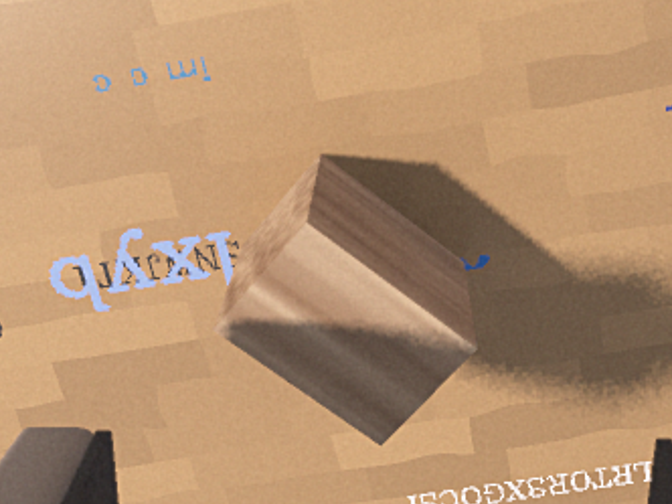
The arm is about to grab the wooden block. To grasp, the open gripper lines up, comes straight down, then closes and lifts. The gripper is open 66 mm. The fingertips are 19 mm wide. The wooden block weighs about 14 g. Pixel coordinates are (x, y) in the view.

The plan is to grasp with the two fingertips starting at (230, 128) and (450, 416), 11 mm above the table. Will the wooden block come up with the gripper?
Yes.
